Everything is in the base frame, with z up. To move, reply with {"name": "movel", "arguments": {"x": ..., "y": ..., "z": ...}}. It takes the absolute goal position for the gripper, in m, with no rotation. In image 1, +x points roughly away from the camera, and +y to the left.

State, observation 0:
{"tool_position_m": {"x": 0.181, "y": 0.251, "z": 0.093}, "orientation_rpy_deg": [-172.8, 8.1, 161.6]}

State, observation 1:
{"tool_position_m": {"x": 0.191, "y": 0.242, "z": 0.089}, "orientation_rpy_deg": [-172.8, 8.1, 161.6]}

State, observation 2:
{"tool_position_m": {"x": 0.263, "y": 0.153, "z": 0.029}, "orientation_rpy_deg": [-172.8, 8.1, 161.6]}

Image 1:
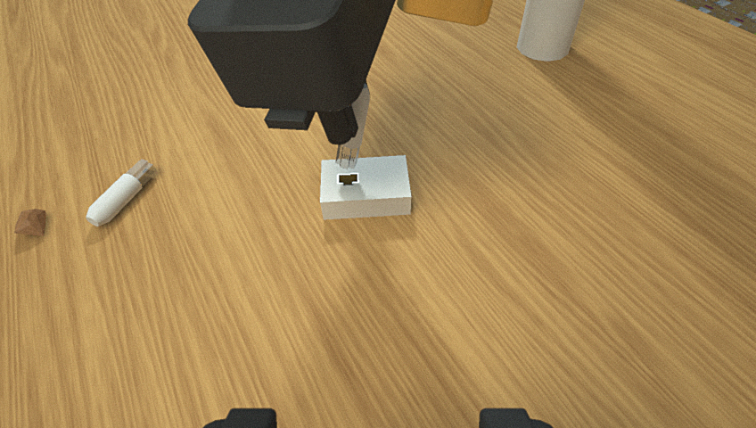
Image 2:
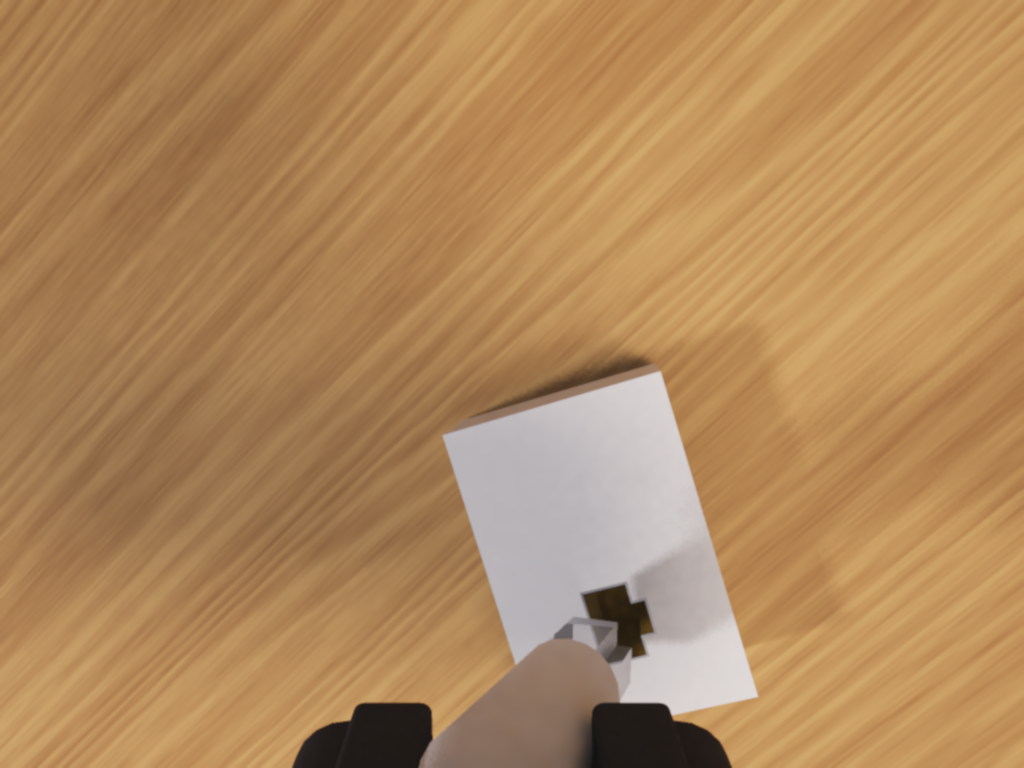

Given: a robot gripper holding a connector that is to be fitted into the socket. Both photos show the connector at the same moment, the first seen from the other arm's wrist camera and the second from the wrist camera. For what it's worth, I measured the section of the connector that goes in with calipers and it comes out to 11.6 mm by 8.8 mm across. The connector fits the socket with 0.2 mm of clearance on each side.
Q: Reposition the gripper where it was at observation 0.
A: {"name": "movel", "arguments": {"x": 0.181, "y": 0.251, "z": 0.093}}

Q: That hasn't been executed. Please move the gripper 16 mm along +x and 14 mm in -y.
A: {"name": "movel", "arguments": {"x": 0.279, "y": 0.139, "z": 0.029}}

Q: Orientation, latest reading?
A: [-172.8, 8.1, 161.6]

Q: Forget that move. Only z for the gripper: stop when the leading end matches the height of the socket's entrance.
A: {"name": "movel", "arguments": {"x": 0.263, "y": 0.153, "z": 0.020}}
